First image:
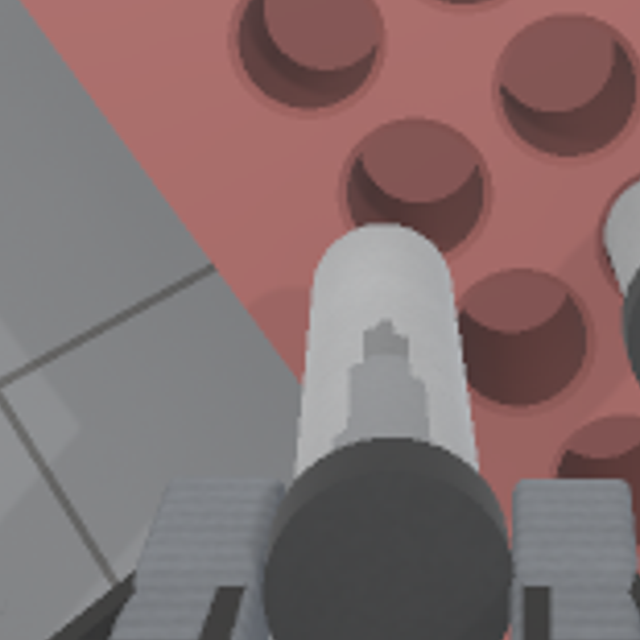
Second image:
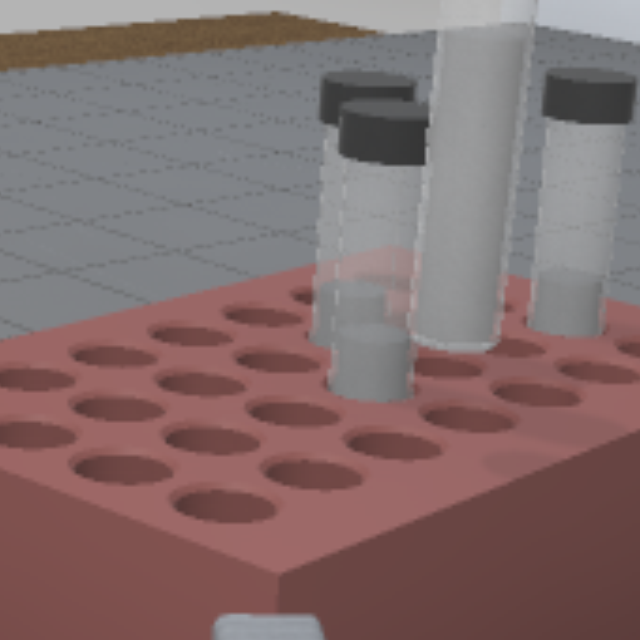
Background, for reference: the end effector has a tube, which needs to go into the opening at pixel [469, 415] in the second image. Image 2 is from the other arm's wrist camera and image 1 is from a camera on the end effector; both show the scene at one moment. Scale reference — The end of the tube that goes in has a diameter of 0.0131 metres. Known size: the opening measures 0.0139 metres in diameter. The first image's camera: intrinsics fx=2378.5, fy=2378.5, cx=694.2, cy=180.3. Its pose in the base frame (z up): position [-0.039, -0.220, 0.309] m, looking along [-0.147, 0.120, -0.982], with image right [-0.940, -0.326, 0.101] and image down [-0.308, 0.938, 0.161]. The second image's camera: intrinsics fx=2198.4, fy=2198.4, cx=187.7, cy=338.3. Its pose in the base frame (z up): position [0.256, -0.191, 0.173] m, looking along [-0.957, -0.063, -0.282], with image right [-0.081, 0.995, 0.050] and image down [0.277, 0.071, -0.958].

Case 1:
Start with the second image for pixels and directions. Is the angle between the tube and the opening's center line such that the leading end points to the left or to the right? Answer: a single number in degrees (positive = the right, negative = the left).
-1
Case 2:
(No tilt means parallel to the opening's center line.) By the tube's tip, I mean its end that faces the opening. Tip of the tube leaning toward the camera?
Yes
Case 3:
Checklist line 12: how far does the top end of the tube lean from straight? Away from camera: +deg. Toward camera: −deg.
2°
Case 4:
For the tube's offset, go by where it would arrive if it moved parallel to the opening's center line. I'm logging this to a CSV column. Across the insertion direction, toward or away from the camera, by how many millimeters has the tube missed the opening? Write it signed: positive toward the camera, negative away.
16.0
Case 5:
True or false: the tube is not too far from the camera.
True
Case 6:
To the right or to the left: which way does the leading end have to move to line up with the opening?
right
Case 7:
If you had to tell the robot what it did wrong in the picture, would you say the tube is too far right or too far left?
I'd say it's too far left.
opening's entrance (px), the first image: (520, 343)
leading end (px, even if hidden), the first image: (382, 289)
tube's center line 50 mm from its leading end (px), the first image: (386, 448)
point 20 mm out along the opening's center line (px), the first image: (526, 391)
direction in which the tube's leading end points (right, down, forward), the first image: [-0.13, -0.19, 0.97]
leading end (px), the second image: (452, 341)
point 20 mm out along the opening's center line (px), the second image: (481, 288)
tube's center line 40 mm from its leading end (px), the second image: (482, 62)
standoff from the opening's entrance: 1.60 cm
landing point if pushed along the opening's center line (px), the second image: (443, 447)
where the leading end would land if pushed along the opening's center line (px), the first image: (387, 256)
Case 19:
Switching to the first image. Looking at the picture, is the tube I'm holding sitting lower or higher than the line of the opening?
higher
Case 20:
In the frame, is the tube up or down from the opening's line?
It's up from the line in the frame.
